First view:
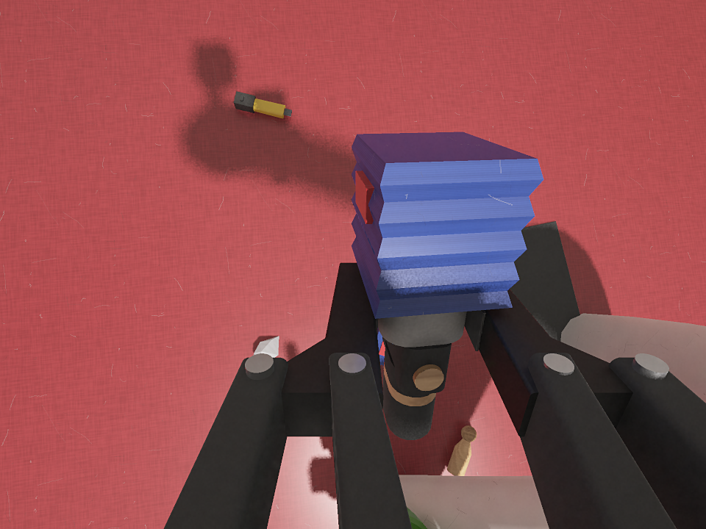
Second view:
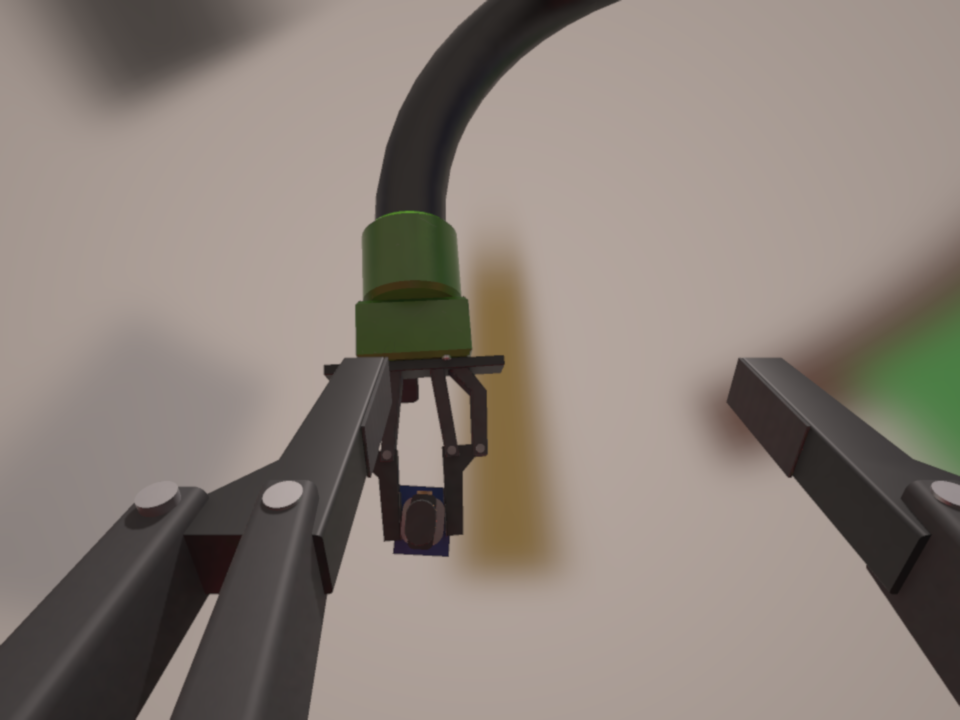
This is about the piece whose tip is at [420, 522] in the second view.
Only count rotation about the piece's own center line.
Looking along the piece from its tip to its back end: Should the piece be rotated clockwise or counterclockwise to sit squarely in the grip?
Counterclockwise

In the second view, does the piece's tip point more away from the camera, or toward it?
Toward

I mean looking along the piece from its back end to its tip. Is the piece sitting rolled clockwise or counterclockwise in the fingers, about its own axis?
Counterclockwise

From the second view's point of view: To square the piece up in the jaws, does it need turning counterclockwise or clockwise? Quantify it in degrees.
Counterclockwise, 8 deg
